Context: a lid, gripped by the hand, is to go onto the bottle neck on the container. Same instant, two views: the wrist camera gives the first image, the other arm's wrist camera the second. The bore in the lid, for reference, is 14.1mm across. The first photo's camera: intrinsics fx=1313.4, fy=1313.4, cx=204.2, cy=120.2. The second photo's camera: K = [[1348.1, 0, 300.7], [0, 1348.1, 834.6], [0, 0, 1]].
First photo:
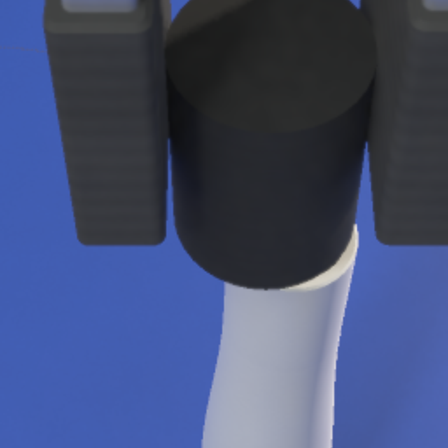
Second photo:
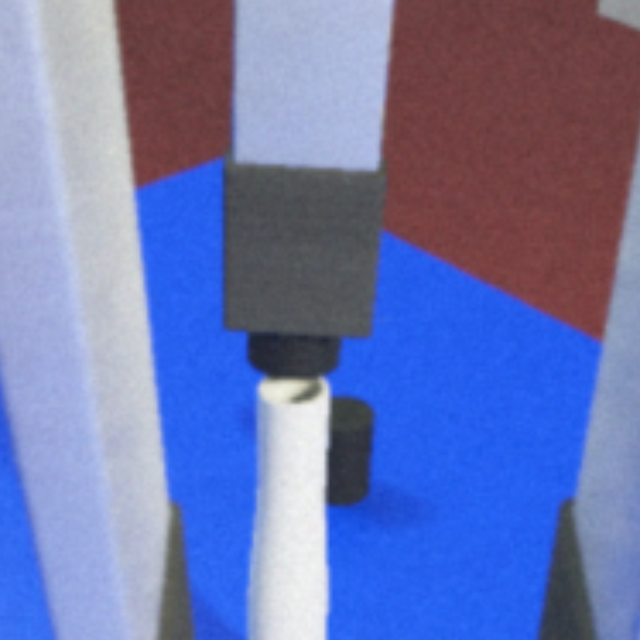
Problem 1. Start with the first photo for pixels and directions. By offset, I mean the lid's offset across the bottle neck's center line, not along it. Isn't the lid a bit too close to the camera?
Yes

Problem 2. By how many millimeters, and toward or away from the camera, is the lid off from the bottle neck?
0.8 mm toward the camera.

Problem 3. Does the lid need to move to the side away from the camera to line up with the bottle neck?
Yes

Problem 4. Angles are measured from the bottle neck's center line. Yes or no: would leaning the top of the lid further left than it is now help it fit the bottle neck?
no

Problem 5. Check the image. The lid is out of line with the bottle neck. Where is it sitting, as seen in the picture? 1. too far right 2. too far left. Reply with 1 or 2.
2
